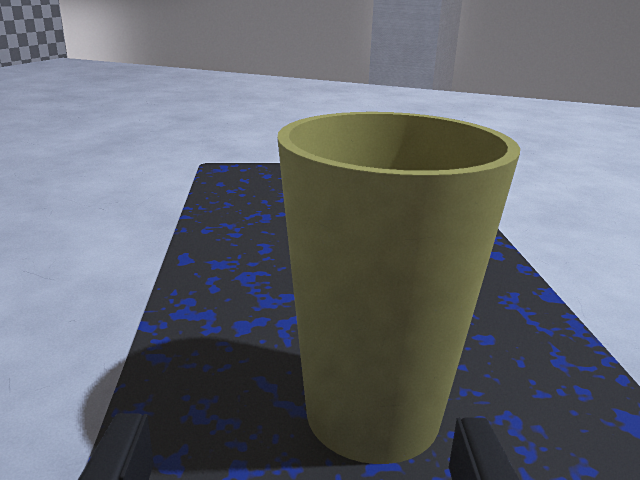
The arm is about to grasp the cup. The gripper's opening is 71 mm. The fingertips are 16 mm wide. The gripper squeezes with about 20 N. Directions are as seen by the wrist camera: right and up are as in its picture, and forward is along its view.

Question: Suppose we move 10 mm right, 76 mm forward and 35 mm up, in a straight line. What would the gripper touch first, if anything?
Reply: The cup

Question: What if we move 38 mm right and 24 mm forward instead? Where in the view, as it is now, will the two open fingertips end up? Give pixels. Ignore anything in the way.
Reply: (314, 409) and (569, 412)
